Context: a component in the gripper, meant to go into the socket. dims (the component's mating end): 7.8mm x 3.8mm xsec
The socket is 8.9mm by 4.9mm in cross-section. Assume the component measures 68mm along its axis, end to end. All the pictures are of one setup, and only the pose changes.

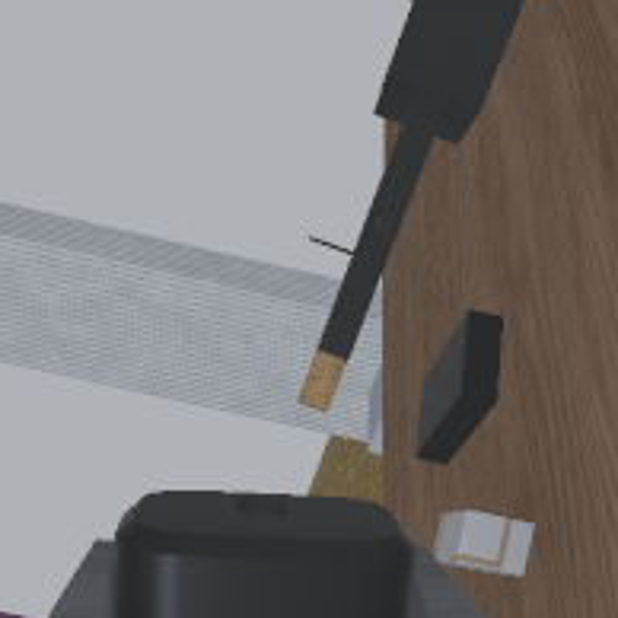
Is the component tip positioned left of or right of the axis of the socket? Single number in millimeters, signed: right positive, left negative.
+5.2
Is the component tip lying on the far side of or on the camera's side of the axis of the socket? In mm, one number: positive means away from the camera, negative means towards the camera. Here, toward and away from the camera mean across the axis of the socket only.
+11.6
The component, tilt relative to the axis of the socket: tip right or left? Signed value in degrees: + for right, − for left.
-17
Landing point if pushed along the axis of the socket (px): (305, 486)

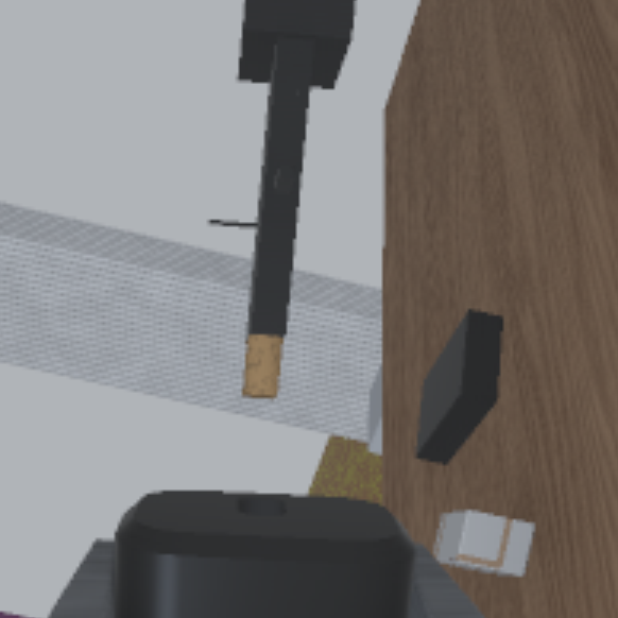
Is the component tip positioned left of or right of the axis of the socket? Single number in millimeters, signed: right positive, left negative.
-1.0
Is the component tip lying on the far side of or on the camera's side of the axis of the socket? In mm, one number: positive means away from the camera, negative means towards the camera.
+2.0
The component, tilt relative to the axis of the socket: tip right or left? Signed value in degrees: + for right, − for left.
-2
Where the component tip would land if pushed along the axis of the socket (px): (253, 501)

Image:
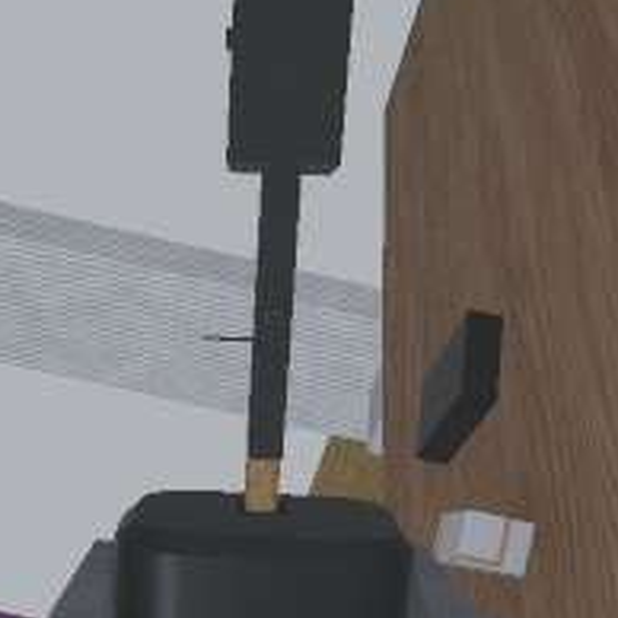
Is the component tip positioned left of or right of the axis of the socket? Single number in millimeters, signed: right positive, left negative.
-0.1
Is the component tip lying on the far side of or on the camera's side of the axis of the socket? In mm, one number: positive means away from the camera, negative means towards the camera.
+0.2
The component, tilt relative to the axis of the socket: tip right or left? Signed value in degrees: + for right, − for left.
0
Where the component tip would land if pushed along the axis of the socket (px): (260, 505)

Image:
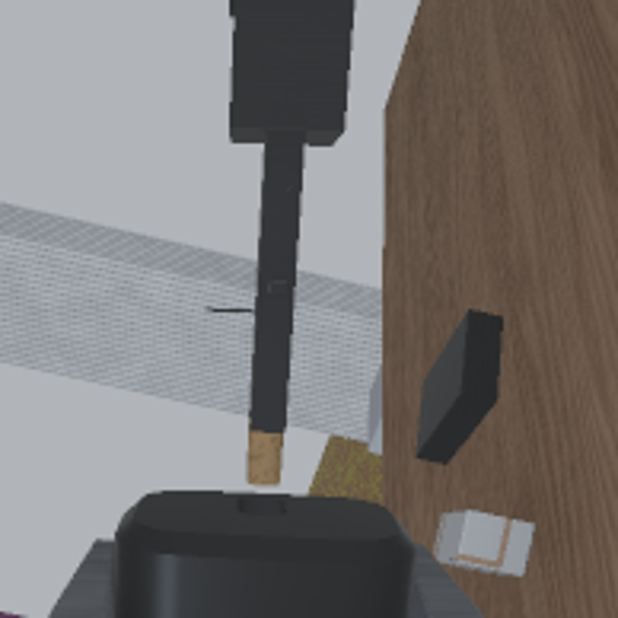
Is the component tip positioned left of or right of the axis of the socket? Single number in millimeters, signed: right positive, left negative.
0.0
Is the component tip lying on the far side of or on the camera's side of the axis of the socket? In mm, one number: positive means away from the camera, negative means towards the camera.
0.0
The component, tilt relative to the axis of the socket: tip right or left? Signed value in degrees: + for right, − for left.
0
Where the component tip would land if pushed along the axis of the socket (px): (261, 505)

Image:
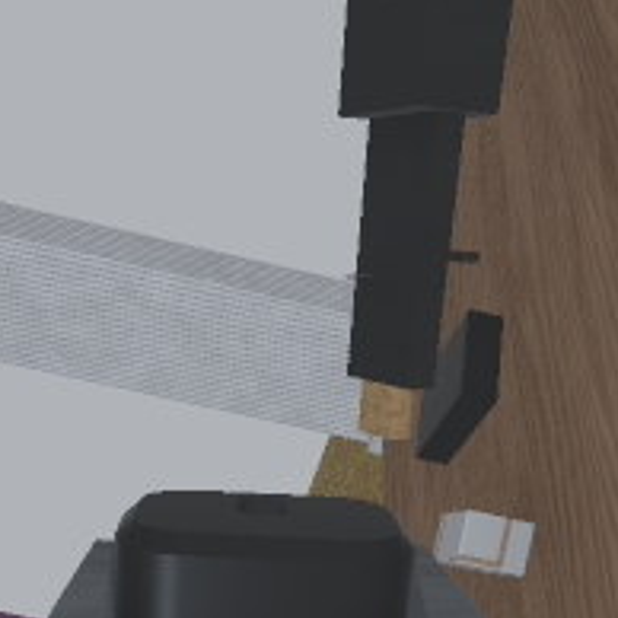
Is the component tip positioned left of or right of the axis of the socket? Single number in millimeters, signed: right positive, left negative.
+13.9
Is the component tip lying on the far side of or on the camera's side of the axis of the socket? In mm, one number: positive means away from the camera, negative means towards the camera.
+13.4
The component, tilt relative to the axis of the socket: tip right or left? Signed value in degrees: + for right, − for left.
0
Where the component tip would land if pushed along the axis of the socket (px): (378, 488)

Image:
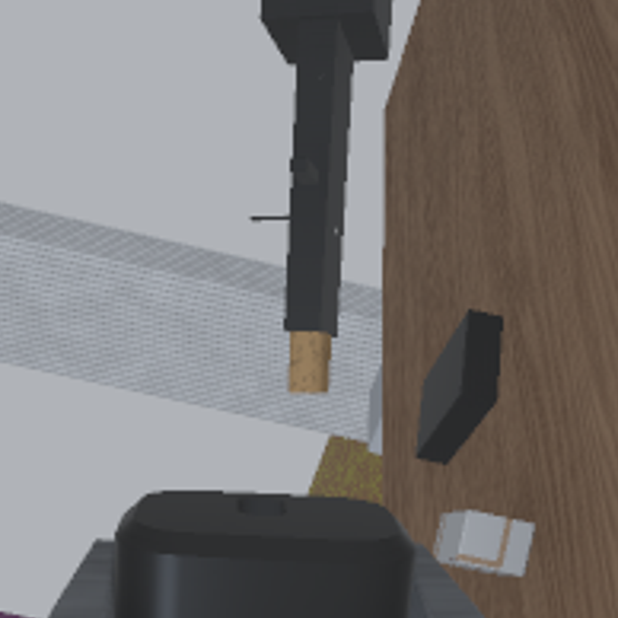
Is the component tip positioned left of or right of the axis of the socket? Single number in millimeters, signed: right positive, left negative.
+4.5
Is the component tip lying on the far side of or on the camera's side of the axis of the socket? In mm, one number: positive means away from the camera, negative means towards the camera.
-0.1
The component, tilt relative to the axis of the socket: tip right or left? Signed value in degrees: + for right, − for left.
+1
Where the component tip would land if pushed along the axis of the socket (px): (299, 508)

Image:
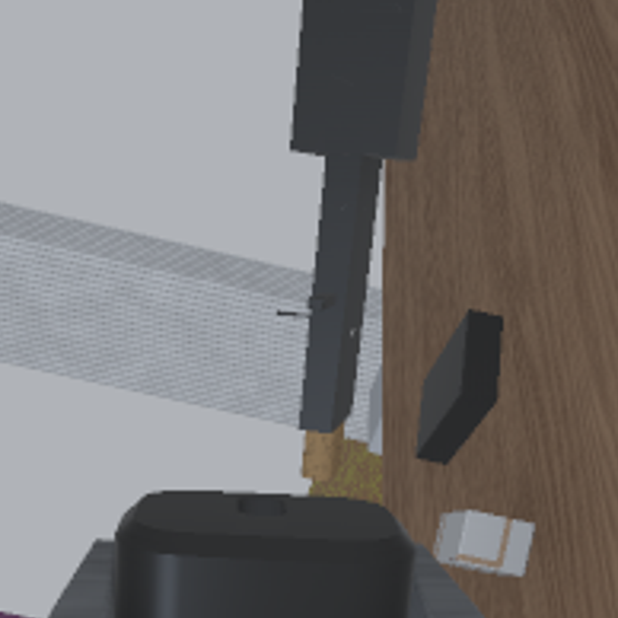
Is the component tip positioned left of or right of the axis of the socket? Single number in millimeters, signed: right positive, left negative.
+6.8
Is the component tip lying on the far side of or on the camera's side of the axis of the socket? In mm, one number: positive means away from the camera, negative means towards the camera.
+9.6
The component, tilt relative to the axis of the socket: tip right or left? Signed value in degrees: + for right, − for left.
-2
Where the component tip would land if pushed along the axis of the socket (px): (319, 491)

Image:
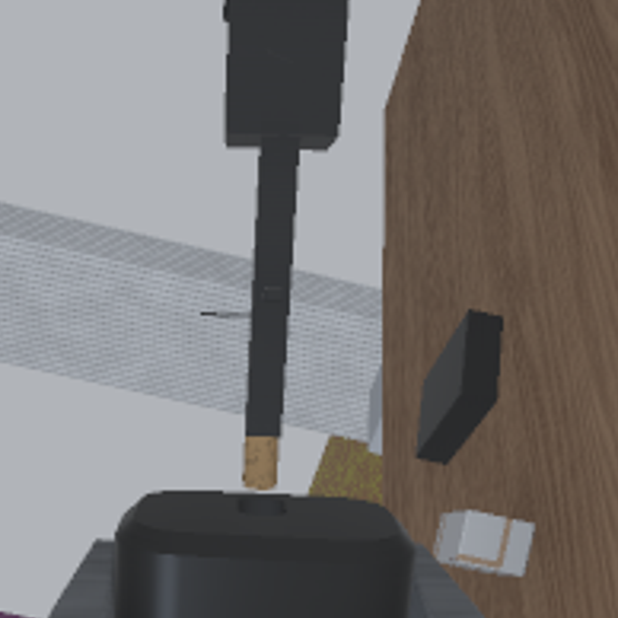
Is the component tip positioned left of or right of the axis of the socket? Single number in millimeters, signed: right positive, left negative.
-0.4
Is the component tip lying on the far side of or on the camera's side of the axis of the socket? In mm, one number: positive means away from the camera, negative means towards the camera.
+0.2
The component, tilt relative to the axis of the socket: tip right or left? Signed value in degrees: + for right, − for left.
0
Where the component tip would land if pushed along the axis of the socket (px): (257, 505)
